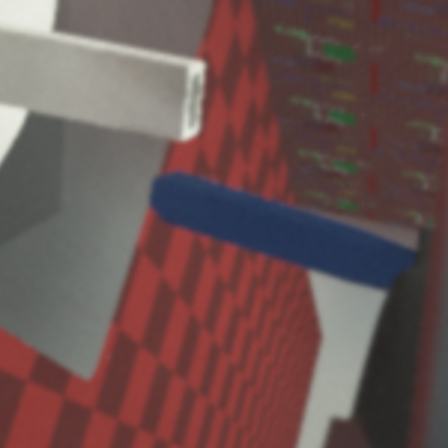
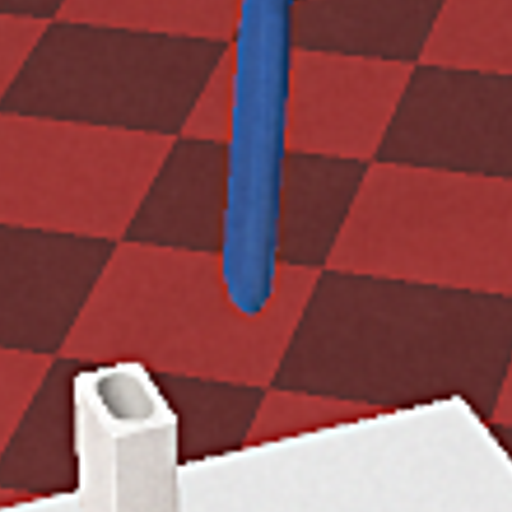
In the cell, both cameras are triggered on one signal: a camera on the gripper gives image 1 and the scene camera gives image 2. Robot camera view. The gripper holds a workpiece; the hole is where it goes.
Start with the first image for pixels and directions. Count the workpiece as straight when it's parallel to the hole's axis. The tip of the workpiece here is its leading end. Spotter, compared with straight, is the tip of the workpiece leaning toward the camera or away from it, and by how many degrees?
Away from the camera, 5°

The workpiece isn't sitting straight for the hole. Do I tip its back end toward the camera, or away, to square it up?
Away

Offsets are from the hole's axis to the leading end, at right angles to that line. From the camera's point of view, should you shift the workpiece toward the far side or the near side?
The far side

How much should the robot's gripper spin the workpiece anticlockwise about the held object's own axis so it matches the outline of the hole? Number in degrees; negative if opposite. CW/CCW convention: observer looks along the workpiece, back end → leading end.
-1

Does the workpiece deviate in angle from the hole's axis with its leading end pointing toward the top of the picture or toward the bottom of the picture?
Up

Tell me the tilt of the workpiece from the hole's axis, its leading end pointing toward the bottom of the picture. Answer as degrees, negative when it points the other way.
-6

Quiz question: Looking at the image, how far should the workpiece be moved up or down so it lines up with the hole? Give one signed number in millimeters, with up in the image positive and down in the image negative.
+19.6 mm

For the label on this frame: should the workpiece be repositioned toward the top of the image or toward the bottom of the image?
Top
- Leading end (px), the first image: (153, 191)
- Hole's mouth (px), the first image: (194, 101)
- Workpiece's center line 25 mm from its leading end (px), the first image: (273, 229)
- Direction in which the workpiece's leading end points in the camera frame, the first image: [-0.95, -0.30, 0.07]
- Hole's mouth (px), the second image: (125, 397)
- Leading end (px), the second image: (245, 303)
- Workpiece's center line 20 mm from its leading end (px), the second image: (254, 182)
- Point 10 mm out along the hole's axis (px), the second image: (123, 340)
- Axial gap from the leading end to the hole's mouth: 1.3 mm
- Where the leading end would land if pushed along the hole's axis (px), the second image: (245, 310)
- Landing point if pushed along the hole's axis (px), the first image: (147, 189)

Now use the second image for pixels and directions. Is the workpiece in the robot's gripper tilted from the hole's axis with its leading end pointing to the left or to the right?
Left

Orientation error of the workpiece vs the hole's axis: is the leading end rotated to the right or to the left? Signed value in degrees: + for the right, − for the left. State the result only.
-4
